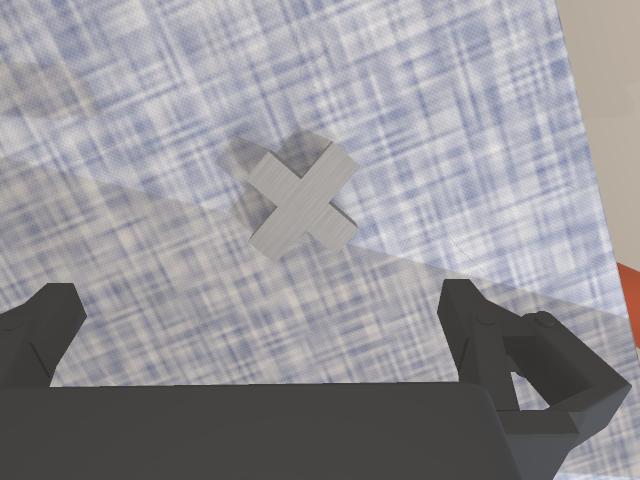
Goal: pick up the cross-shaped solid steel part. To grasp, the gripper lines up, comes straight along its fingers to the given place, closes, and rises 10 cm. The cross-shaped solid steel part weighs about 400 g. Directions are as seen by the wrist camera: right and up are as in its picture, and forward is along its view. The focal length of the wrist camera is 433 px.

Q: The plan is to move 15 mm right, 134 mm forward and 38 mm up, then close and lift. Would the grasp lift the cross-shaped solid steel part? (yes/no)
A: yes

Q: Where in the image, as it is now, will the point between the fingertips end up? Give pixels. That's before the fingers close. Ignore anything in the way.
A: [315, 206]

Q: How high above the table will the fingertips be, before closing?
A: 7 mm
